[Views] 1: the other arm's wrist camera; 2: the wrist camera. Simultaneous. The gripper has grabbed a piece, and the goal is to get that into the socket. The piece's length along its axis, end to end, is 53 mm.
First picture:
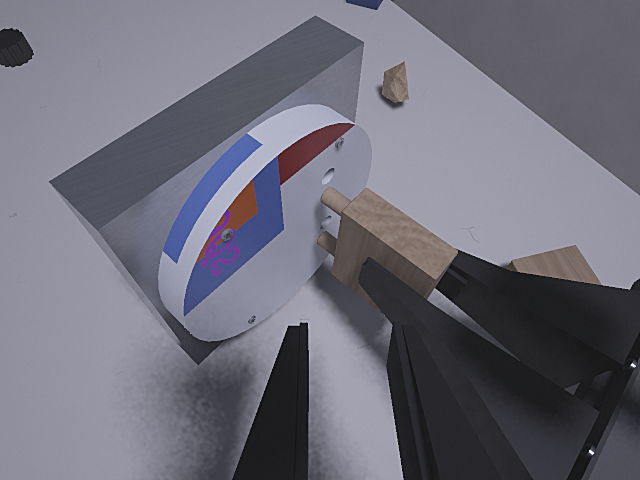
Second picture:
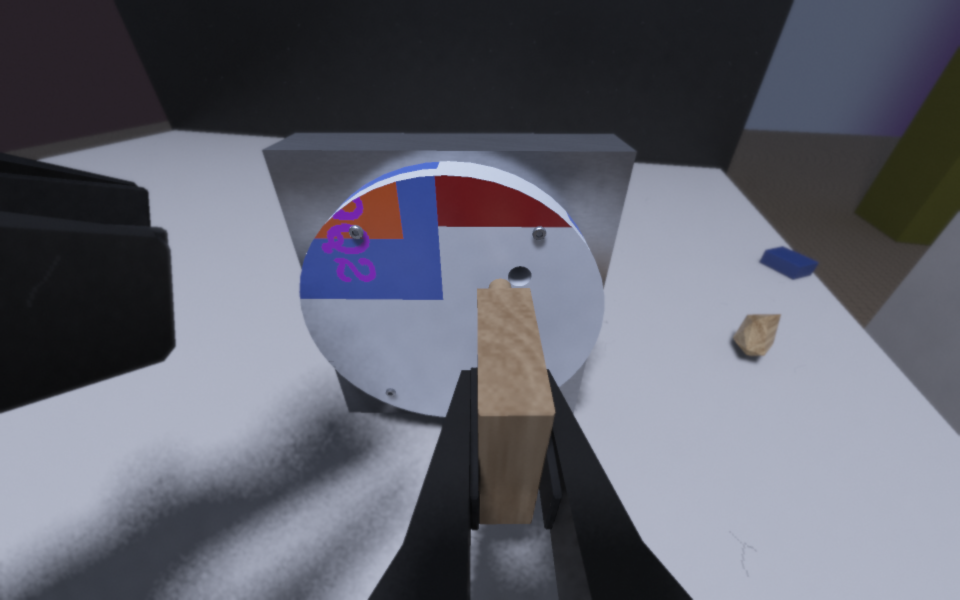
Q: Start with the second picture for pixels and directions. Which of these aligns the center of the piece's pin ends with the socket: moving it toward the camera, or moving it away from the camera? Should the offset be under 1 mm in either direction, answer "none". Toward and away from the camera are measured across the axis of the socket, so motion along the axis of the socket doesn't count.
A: none
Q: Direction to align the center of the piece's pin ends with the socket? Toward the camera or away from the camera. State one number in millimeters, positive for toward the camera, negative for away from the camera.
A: 0.5
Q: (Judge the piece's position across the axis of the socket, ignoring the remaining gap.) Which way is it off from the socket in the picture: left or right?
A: Left
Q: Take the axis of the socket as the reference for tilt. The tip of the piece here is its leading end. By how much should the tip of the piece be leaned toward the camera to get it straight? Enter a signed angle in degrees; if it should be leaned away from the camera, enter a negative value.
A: -2.4°
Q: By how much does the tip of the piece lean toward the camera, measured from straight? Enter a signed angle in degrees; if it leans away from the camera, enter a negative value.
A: 2.4°
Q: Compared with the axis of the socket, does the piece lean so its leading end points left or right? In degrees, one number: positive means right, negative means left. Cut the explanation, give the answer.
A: -1.2
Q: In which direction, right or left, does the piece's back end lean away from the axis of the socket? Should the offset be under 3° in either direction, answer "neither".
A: neither
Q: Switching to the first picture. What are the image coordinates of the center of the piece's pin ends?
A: [323, 216]
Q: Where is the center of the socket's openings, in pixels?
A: [326, 201]
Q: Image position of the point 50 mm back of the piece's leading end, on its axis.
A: [422, 290]
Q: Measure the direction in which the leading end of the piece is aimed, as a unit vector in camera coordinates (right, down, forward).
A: [-0.76, -0.58, 0.30]
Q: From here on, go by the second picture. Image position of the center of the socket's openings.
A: [516, 315]
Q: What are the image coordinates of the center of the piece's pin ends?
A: [498, 325]
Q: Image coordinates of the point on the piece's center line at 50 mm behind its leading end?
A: [509, 467]
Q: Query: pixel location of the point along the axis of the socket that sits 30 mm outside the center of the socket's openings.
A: [523, 381]
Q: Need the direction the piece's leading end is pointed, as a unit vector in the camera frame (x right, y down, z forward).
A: [-0.01, -0.62, 0.79]
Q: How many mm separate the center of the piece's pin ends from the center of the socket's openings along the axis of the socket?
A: 3.8 mm
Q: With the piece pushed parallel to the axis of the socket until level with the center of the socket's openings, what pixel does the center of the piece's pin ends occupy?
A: [497, 318]
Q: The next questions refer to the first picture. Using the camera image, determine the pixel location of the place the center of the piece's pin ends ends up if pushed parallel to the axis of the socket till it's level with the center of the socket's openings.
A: [316, 211]
